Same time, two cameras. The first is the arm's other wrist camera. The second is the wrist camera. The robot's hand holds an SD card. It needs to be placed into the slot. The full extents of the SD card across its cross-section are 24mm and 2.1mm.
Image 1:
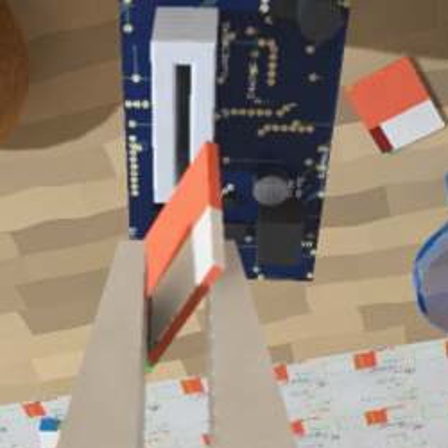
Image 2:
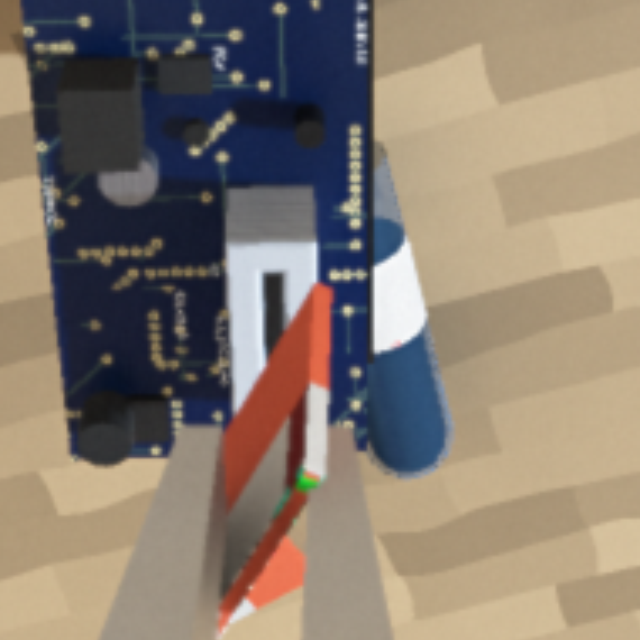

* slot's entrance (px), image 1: (183, 129)
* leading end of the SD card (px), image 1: (178, 195)
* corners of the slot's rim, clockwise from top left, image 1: (175, 65), (191, 66), (190, 187), (175, 187)
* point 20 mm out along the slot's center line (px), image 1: (177, 196)
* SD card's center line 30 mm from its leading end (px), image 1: (178, 312)
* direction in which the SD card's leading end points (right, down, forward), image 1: [0.00, -0.66, 0.75]
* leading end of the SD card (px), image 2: (276, 362)
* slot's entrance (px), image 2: (274, 359)
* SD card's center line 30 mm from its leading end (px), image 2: (261, 543)
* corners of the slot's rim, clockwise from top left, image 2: (260, 274), (282, 273), (287, 439), (266, 440)
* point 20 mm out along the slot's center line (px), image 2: (275, 463)
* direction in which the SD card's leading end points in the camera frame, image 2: [0.00, -0.49, 0.87]
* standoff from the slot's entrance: 10.2 mm
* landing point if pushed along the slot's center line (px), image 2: (275, 312)
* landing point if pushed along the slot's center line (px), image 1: (181, 162)
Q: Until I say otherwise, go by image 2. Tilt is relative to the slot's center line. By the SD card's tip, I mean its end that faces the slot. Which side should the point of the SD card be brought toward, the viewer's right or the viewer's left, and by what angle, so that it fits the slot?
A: The viewer's left, 3°
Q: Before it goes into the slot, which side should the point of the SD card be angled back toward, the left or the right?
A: It should be angled back toward the left.
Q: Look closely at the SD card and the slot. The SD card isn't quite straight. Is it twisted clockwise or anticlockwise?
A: clockwise
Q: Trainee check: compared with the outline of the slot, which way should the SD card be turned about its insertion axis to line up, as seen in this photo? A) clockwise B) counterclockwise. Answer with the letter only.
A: B
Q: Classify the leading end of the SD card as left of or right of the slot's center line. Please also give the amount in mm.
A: right, 0.2 mm
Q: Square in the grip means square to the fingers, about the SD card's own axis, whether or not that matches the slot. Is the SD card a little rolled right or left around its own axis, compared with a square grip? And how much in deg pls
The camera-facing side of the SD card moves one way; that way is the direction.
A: right, 27 degrees
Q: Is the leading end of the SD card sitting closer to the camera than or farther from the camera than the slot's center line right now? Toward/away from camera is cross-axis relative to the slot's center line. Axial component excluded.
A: closer
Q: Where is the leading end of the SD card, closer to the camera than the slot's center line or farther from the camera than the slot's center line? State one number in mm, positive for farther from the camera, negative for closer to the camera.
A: -6.7
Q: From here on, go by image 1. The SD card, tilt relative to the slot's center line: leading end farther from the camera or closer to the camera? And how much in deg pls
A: farther, 1 degree
